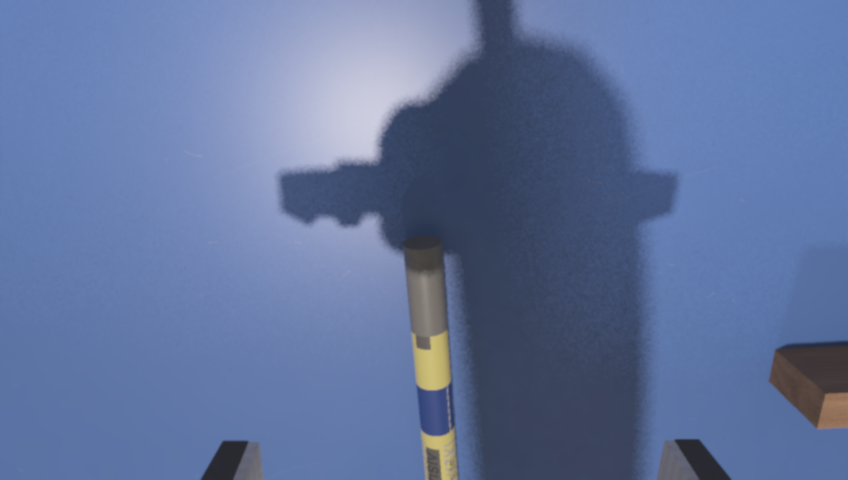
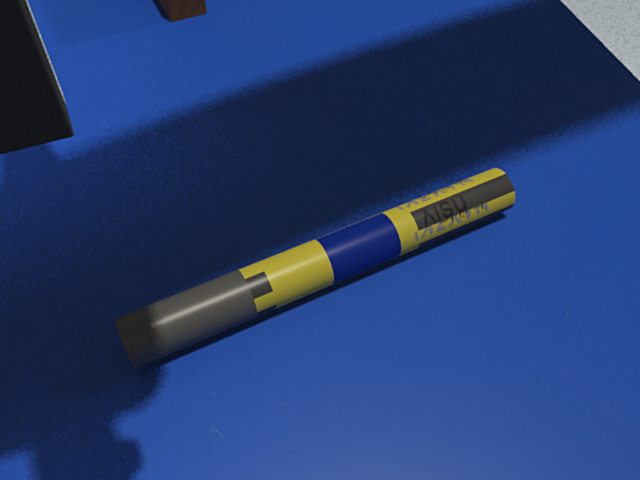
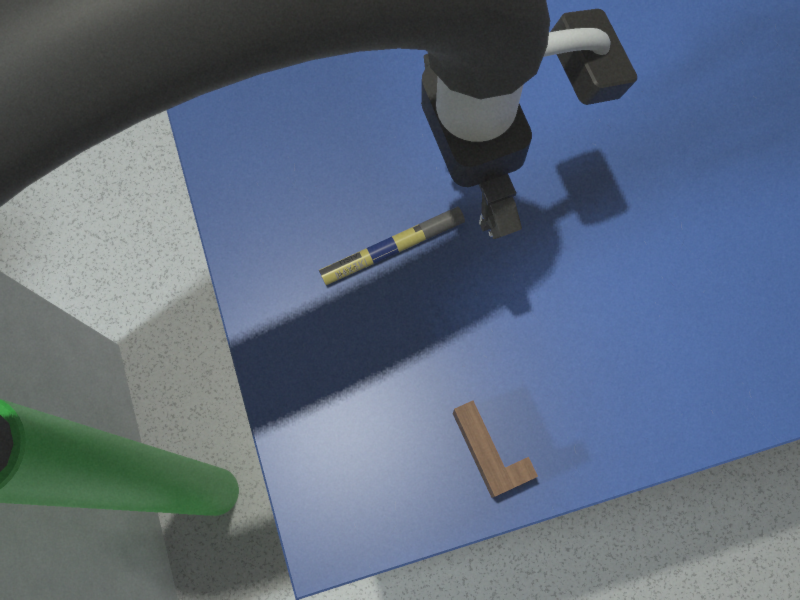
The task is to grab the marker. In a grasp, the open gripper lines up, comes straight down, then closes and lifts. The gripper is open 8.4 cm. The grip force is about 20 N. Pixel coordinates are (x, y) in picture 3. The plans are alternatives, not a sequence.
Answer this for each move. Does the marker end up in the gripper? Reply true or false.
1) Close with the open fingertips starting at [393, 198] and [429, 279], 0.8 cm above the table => true
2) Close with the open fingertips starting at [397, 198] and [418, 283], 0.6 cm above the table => true
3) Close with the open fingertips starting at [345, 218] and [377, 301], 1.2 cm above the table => false
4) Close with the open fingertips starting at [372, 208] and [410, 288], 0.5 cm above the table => true
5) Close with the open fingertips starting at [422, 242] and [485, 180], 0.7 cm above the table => false
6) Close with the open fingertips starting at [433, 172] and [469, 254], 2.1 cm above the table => false
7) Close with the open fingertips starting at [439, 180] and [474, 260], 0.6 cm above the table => true
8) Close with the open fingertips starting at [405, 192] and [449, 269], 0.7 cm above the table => true
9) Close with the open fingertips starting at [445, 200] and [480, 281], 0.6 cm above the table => true
